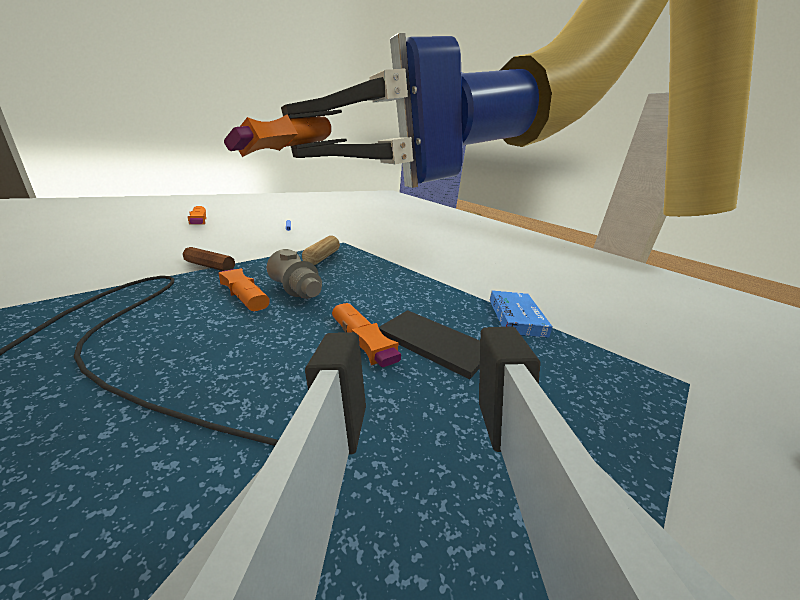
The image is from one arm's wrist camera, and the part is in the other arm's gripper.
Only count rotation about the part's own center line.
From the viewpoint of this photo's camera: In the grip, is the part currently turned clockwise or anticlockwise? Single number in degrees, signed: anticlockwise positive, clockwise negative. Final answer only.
24
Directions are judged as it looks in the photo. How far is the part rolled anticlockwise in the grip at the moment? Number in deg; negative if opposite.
24
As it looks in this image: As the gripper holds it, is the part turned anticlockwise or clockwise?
anticlockwise
